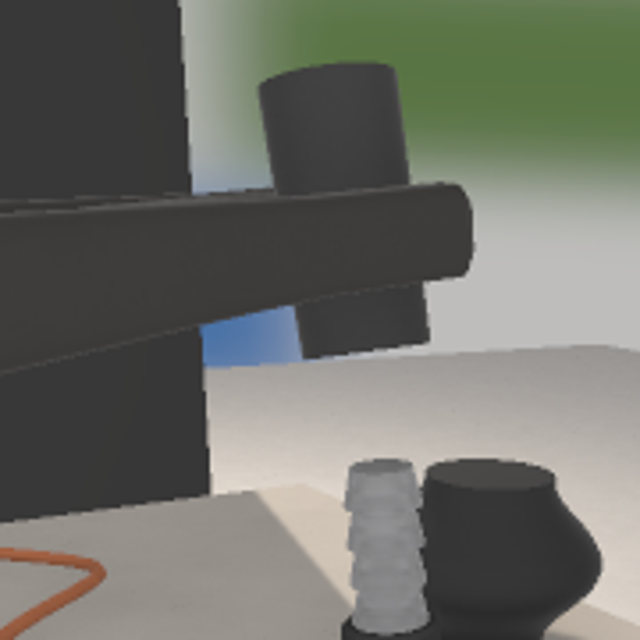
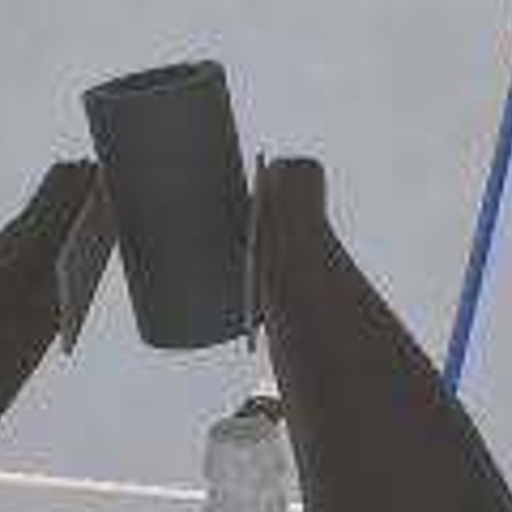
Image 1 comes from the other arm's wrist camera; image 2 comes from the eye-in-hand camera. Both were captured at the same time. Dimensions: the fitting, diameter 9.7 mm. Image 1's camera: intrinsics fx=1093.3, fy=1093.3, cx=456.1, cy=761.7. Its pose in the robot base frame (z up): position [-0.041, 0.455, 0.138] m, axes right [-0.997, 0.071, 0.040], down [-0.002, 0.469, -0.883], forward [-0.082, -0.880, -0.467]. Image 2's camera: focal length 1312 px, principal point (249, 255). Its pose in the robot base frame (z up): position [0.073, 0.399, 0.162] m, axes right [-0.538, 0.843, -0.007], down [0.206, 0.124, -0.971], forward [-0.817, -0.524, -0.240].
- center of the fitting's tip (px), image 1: (380, 466)
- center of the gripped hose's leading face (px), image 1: (367, 351)
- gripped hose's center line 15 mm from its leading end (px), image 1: (345, 208)
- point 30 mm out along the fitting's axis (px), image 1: (362, 179)
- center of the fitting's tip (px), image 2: (242, 430)
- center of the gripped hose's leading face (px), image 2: (206, 323)
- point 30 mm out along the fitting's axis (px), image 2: (229, 167)
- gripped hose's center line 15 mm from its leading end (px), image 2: (177, 192)
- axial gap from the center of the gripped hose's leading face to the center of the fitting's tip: 12.4 mm
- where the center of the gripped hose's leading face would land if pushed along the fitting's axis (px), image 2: (212, 427)
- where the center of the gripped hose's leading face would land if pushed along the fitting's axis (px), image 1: (374, 459)
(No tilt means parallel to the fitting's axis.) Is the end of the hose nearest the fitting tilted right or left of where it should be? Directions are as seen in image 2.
right
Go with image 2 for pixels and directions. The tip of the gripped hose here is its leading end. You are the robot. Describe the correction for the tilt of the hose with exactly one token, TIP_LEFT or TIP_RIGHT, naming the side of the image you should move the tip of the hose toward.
TIP_LEFT
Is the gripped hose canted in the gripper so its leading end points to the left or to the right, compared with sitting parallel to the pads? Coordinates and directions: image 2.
right
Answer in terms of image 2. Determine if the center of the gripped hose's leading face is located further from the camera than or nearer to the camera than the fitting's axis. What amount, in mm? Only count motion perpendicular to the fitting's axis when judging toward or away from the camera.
1.4 mm further
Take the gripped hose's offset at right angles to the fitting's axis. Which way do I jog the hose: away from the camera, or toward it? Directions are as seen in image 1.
toward
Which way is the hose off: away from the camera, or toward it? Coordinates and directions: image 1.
away
